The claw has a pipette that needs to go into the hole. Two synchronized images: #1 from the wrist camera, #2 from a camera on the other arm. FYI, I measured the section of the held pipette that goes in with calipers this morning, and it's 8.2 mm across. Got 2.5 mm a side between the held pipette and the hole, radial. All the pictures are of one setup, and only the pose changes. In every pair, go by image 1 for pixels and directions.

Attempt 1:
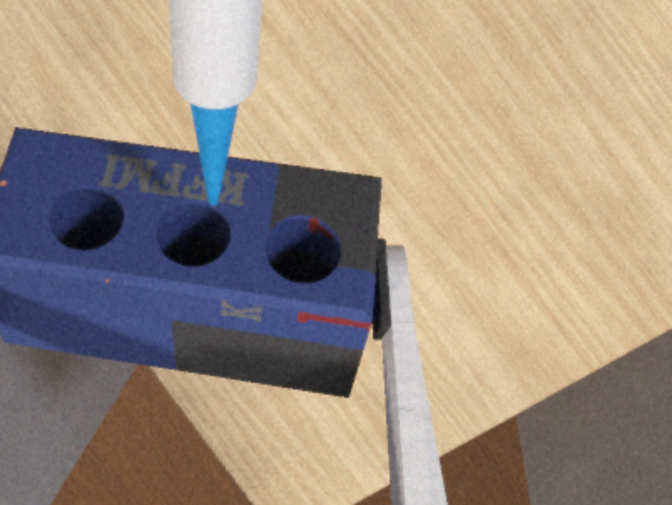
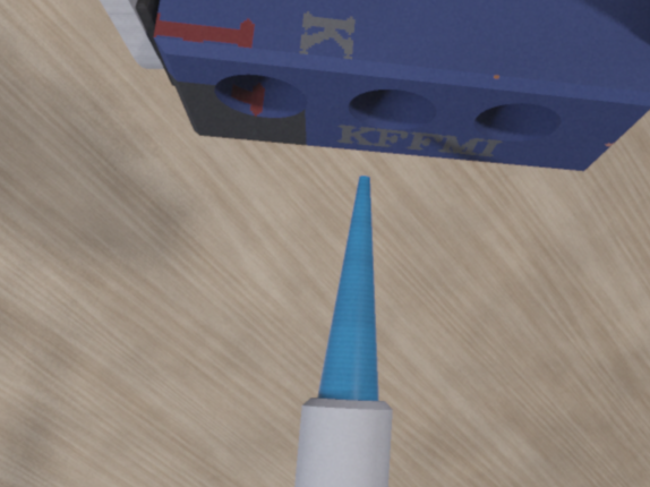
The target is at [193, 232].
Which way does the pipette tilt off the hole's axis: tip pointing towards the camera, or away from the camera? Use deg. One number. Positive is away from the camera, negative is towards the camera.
-3
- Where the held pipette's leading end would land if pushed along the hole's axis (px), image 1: [213, 232]
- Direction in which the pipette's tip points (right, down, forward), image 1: [-0.01, 0.65, 0.76]

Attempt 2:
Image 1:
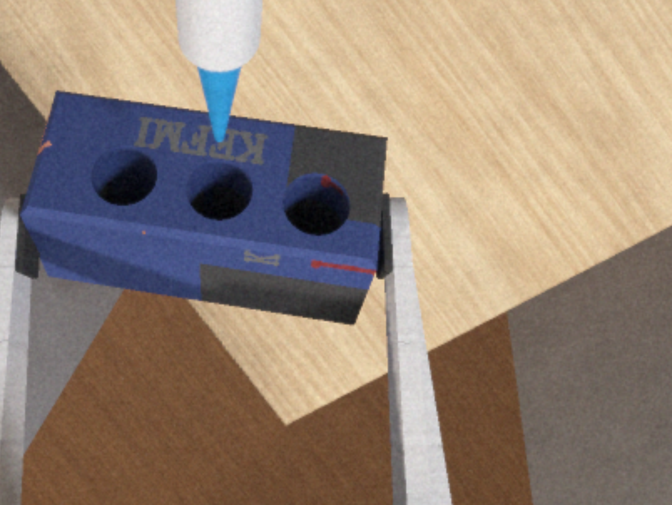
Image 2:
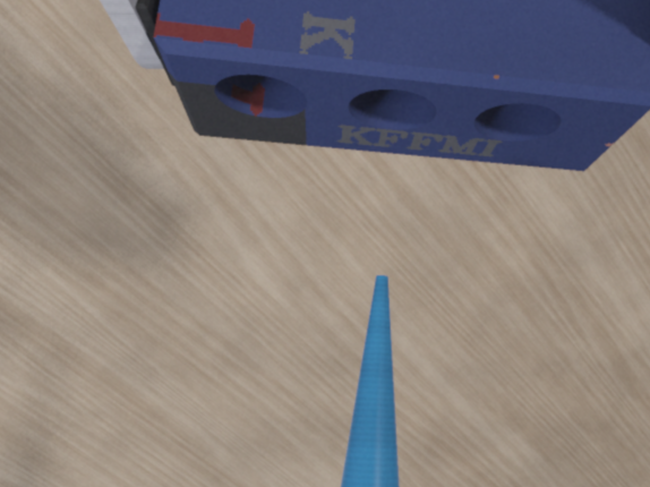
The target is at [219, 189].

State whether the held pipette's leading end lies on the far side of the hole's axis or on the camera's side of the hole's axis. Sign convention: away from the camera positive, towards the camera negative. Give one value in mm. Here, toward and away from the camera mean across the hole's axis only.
-2.0

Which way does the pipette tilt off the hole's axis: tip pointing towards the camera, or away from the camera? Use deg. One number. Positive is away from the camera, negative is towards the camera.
0
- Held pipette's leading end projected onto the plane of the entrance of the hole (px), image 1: [219, 198]
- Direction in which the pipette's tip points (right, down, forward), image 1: [0.01, 0.51, 0.86]

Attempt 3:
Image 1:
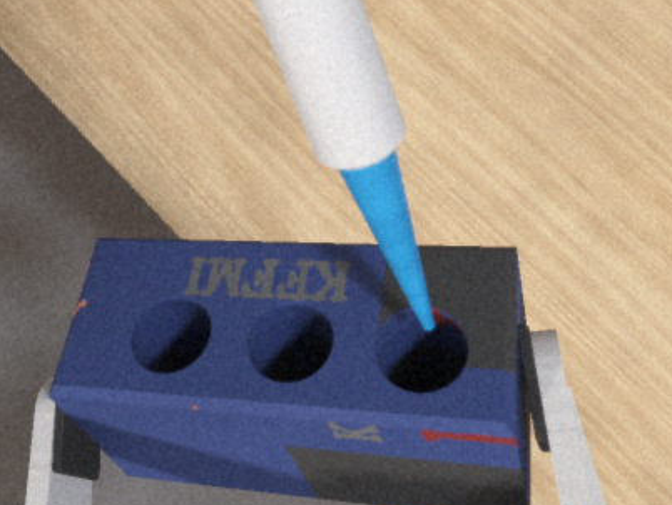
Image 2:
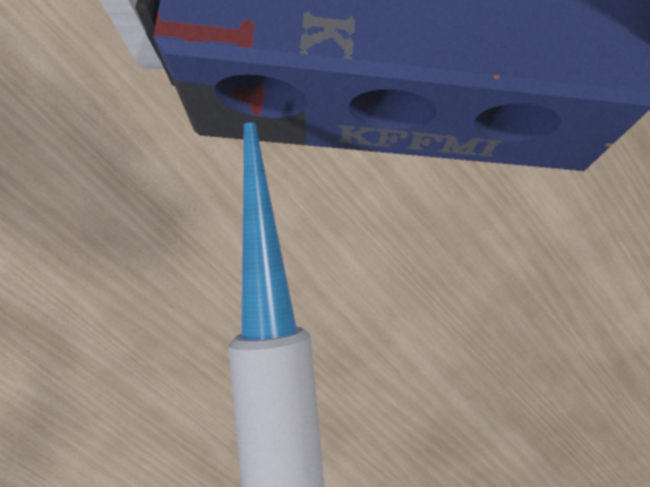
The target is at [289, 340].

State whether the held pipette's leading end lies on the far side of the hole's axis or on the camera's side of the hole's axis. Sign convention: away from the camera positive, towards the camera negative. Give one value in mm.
-7.7

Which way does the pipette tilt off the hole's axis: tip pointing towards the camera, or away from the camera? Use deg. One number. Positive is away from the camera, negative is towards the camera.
-21
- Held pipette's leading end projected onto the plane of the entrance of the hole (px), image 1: [432, 337]
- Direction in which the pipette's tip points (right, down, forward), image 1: [0.36, 0.84, 0.41]

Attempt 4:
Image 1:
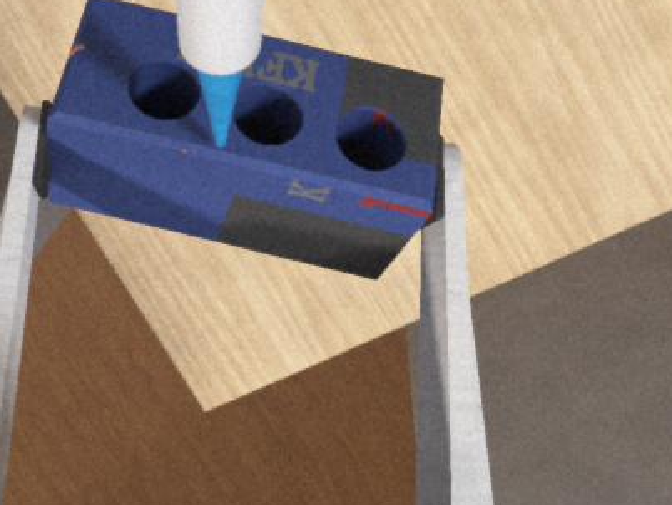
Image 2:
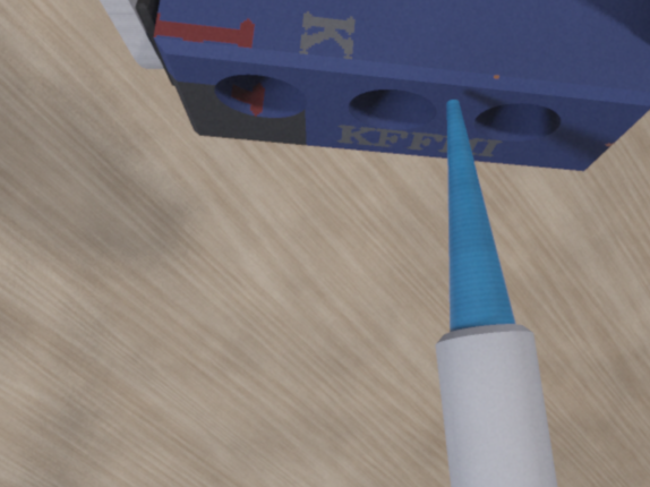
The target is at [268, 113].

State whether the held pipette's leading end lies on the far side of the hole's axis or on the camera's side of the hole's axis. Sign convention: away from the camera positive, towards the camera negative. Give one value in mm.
-10.5
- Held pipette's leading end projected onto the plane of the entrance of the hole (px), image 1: [218, 150]
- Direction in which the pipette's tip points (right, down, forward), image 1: [0.01, 0.52, 0.85]

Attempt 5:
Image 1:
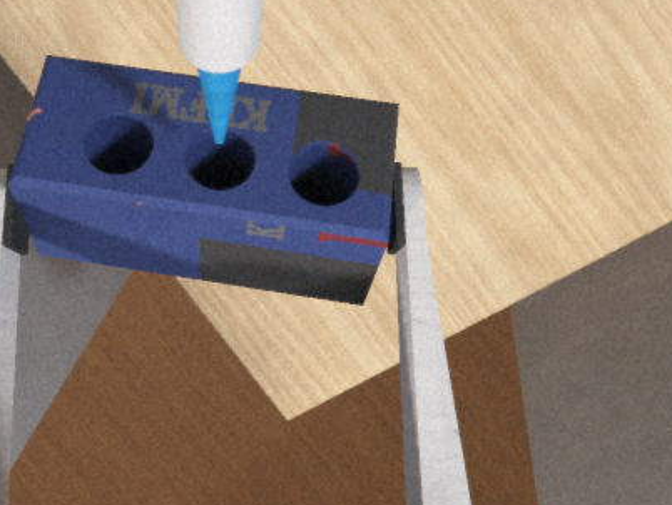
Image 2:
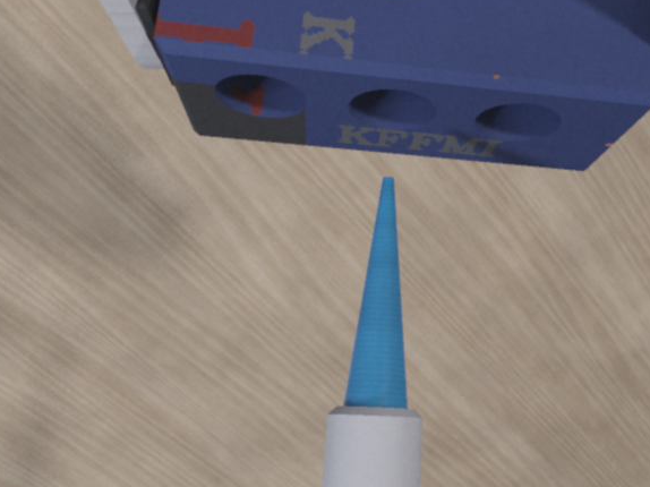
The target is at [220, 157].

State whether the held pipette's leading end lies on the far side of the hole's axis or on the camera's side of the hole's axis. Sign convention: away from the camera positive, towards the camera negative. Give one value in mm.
-2.4

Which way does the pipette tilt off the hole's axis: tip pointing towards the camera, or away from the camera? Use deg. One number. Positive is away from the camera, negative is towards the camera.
0
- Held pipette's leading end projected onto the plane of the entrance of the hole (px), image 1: [219, 169]
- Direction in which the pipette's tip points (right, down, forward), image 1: [0.01, 0.52, 0.86]

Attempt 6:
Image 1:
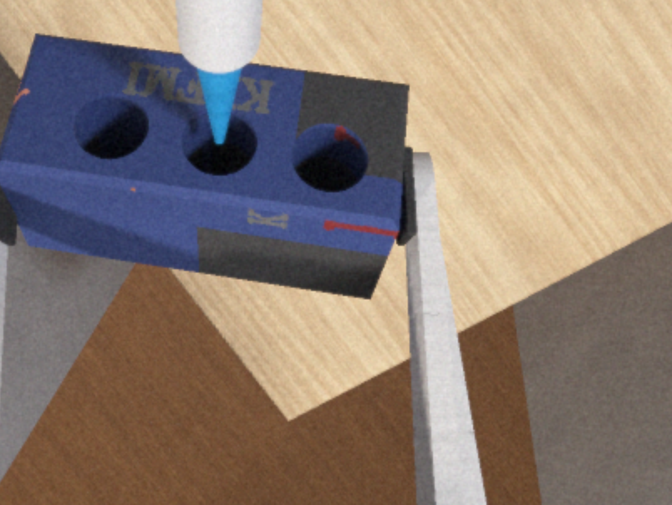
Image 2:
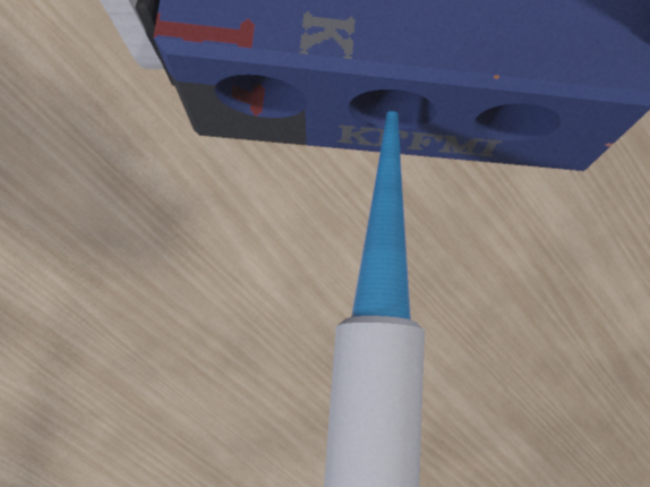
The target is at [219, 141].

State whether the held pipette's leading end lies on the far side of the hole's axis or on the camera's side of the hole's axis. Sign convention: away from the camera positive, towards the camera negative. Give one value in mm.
0.0

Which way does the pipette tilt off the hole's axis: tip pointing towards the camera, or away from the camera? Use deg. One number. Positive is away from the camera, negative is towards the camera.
0
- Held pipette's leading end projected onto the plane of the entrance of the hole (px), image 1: [219, 141]
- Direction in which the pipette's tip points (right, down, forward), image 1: [0.01, 0.52, 0.86]
